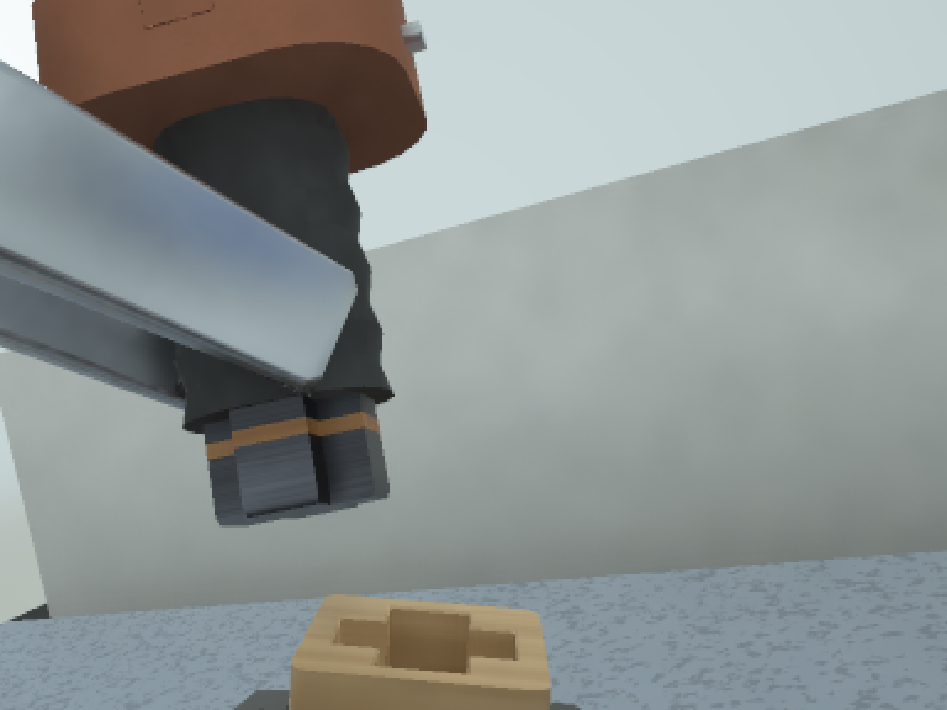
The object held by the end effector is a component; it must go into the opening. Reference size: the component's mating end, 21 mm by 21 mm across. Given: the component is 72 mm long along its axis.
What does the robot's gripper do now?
Swing the component's rear end 13° right and 15° towards the camera, pivoting on its tip. Roll it 6° counterclockwise, as seen from its rear end. Move the component 15.9 mm right and 8.4 mm towards the camera. Then push it straight in.
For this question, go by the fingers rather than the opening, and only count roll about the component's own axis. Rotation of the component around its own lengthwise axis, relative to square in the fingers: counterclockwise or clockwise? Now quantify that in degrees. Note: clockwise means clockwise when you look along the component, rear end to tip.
30° clockwise
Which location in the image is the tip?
[306, 512]
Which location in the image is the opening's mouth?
[425, 636]
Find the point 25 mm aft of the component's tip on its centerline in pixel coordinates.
[276, 326]
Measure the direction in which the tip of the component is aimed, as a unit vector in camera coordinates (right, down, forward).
[0.18, 0.96, -0.23]
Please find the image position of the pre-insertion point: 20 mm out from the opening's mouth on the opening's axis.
[435, 472]
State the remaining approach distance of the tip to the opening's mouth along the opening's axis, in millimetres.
12.5 mm
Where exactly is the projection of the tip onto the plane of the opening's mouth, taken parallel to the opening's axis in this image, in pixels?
[300, 608]
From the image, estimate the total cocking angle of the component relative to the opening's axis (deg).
20
